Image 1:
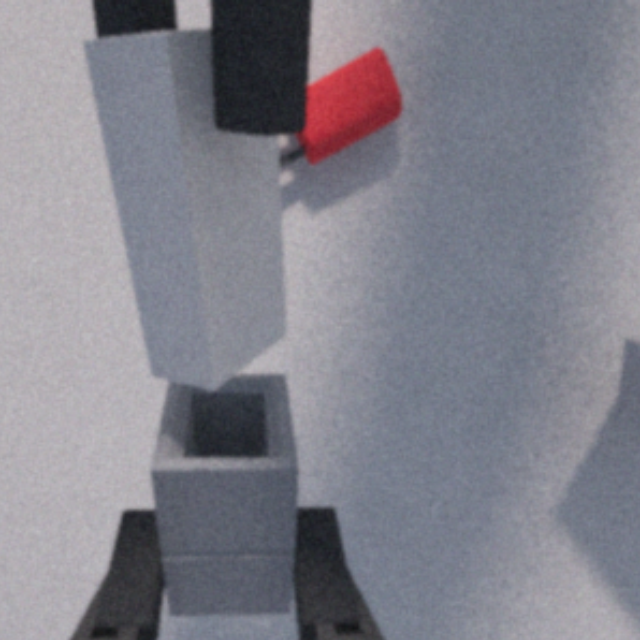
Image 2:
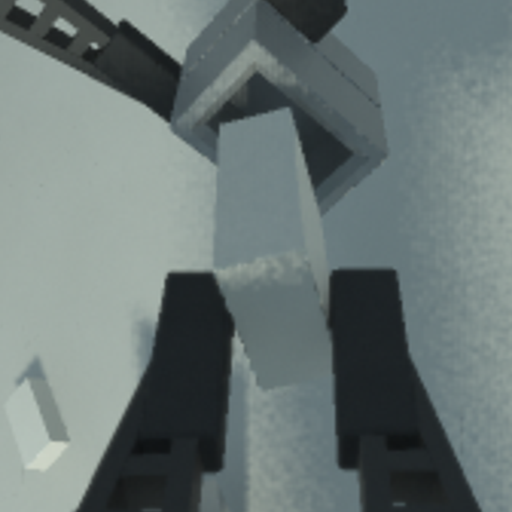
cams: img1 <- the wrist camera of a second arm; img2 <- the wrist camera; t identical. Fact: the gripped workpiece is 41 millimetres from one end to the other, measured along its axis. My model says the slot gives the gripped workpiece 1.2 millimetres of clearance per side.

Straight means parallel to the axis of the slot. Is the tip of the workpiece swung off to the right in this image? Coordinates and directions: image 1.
Yes.
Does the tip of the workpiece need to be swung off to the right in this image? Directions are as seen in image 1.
No.
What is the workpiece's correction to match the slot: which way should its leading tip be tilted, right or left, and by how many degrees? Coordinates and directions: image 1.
Left, 5 degrees
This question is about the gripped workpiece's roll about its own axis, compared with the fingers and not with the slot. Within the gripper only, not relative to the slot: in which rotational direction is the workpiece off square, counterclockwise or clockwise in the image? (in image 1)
Counterclockwise
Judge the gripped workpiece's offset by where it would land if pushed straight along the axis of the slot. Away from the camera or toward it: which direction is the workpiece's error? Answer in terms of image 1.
Toward the camera.
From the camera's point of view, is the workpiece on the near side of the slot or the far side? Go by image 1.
The near side.
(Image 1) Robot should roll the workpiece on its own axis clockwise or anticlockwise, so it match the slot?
anticlockwise
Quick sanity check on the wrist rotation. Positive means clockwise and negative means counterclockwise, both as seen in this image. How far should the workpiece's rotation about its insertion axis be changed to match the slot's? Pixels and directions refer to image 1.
-33°
